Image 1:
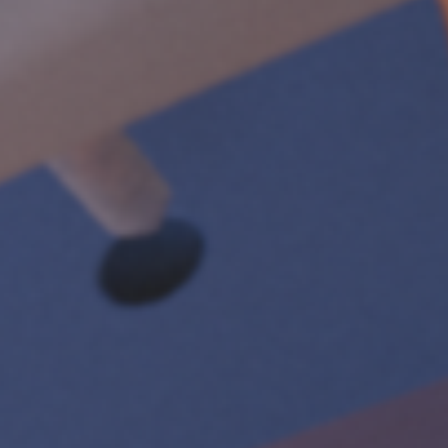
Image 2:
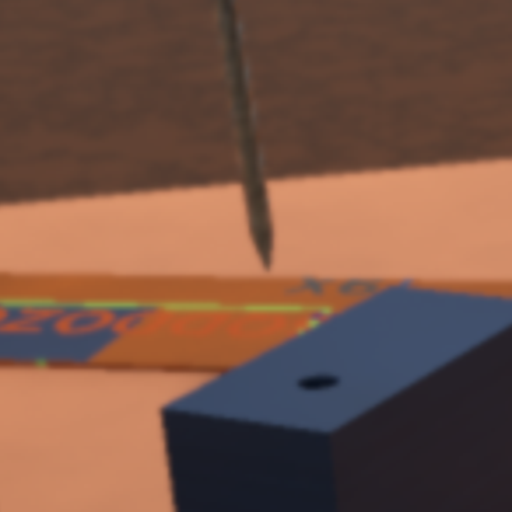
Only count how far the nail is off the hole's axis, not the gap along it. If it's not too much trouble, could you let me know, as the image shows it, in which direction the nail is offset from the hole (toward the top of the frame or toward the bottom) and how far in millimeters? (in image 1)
Toward the bottom of the frame, 3.0 mm

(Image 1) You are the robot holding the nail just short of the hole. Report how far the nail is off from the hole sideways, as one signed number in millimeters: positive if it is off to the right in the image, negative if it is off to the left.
+2.3 mm

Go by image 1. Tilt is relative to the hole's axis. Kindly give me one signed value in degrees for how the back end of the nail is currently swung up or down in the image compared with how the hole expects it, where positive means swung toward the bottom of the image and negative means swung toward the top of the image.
+4°

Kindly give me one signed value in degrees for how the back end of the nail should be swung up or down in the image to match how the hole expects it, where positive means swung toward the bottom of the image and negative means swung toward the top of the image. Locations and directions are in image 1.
-4°

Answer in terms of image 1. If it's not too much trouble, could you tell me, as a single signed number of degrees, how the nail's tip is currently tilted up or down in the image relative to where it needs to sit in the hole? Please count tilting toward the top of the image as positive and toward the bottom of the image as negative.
+4°
